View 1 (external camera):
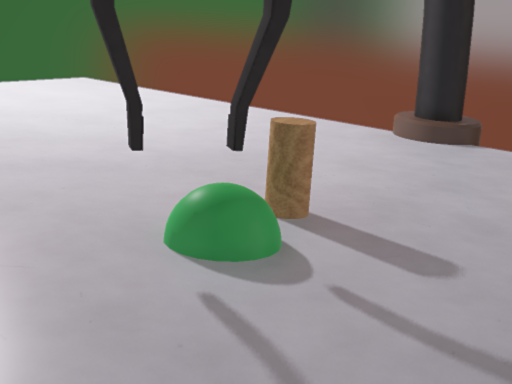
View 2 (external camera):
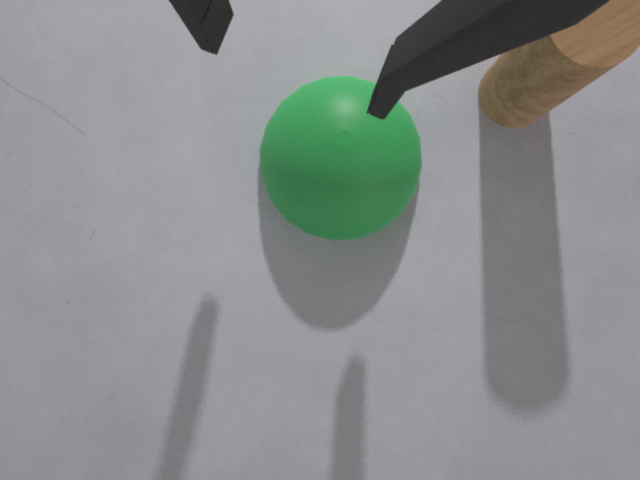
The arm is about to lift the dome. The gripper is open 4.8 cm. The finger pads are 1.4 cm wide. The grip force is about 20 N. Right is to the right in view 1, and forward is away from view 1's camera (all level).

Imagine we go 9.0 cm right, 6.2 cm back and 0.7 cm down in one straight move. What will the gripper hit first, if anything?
Nothing
